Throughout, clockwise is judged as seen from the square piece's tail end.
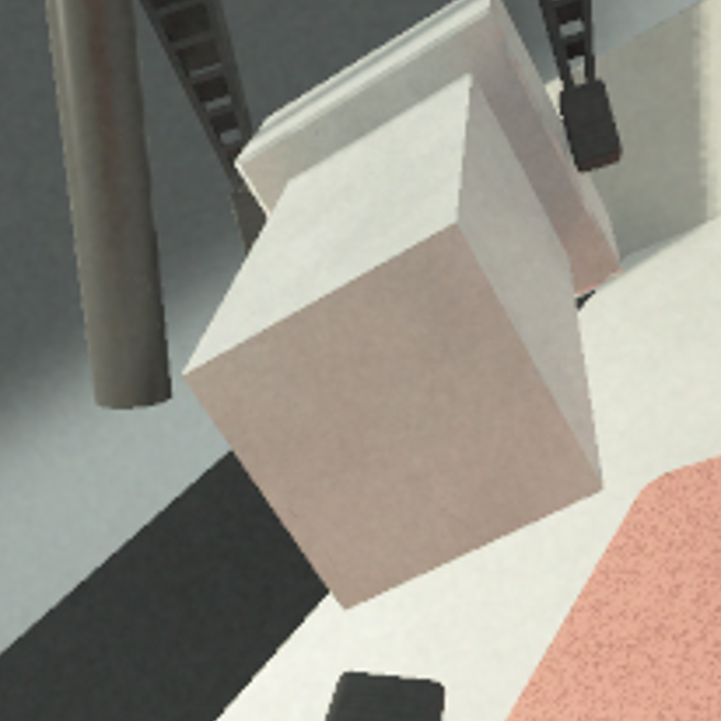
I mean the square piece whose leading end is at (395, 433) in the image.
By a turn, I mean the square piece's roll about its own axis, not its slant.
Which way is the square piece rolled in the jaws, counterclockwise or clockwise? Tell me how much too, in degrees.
14 degrees clockwise
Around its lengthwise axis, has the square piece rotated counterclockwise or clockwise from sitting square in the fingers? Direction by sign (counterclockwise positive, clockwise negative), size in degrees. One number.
-14
